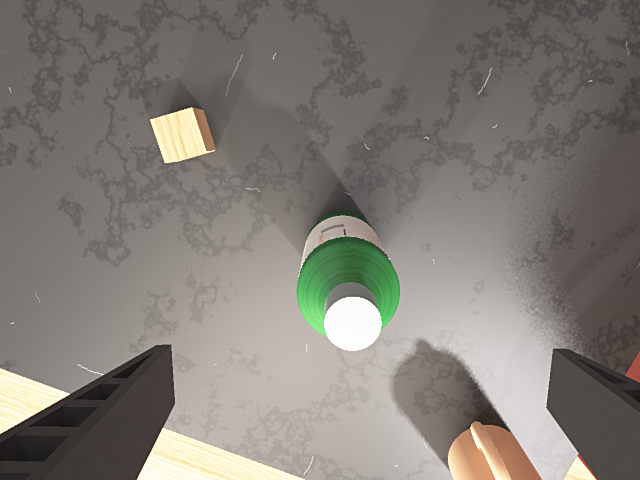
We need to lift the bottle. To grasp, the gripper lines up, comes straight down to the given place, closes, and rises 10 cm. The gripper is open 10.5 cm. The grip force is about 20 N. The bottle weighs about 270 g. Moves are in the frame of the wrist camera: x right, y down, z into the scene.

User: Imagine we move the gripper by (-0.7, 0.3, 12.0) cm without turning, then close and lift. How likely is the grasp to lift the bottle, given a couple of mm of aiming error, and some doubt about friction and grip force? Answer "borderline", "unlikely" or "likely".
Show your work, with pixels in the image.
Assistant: Open fingertips: (230, 316) and (426, 318)
Their height above the table: 14.2 cm
Way in: clear.
The fingers overlap it by 2.0 cm from their tips.
Width at the pads: 2.9 cm
Once gripped, the pads press on it head-on.
Weight: about 270 g
Center of mass: (345, 271), 0.6 cm horizontally from the middle of where it's gripped
The pads can hold that.
Answer: likely
